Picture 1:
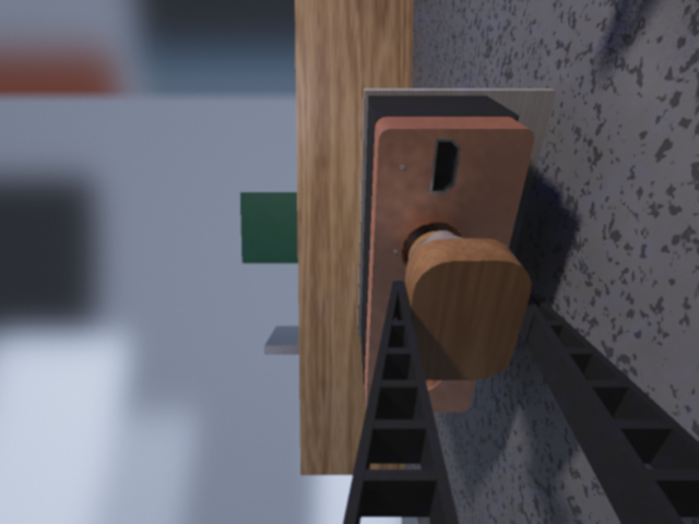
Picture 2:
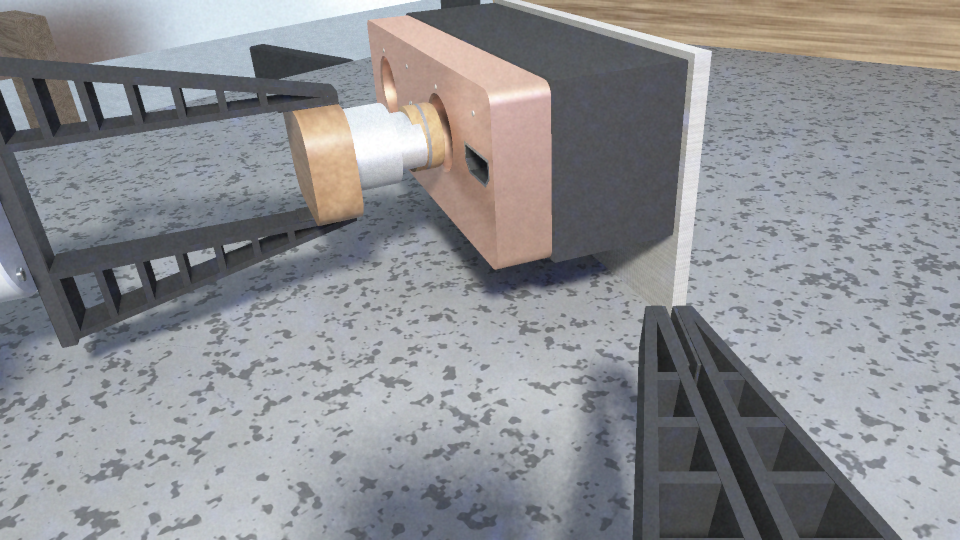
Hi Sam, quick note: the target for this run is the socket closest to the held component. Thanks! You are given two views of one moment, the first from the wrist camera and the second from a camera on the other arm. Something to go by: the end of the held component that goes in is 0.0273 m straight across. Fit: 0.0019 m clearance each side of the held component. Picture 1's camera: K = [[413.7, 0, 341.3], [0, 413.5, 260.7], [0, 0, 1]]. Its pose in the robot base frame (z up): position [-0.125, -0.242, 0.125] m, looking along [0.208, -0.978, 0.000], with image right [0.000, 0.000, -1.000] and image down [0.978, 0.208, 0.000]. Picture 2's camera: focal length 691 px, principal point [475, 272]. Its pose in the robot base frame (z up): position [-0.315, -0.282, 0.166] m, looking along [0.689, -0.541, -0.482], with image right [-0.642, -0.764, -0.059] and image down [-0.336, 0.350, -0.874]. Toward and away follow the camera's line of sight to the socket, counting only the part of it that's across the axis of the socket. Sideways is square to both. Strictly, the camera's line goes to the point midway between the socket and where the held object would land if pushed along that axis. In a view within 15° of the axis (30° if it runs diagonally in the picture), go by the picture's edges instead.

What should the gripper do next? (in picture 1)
It's lined up and straight, so slide it straight in.
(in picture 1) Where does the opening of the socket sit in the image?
[433, 251]
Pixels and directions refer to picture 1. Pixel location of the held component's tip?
[435, 254]
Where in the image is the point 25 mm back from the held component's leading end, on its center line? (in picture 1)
[446, 281]
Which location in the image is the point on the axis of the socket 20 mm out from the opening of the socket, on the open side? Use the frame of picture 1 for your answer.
[442, 273]
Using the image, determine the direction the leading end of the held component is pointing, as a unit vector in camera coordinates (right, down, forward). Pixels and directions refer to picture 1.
[-0.01, -0.50, 0.87]
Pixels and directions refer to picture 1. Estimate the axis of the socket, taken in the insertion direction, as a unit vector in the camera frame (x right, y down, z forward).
[0.00, -0.52, 0.85]
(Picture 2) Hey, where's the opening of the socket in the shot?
[439, 133]
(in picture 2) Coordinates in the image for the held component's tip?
[434, 134]
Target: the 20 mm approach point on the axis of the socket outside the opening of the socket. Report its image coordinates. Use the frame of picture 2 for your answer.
[393, 141]
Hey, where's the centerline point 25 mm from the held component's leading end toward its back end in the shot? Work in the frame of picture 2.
[376, 145]
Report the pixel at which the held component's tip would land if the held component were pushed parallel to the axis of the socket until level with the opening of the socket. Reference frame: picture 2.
[439, 133]
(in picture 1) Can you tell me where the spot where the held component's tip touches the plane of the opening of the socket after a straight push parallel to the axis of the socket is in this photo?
[434, 252]
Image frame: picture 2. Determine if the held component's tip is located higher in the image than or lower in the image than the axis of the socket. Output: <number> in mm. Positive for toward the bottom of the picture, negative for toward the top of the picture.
0
